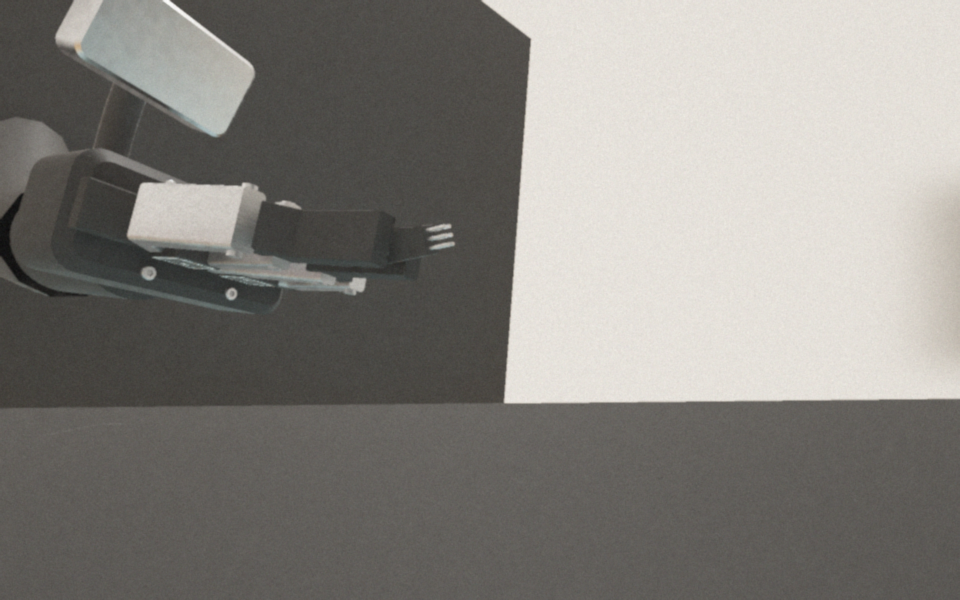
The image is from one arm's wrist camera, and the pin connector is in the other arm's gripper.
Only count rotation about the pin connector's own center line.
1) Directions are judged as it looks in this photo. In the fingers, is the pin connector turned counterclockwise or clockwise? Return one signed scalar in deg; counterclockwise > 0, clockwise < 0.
21
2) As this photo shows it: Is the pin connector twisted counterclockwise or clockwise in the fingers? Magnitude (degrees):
Counterclockwise, 21°
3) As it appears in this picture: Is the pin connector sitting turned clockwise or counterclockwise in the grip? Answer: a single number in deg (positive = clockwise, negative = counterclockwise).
-21
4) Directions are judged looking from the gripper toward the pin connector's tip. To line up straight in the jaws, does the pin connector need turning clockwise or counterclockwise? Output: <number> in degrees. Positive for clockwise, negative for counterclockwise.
-21
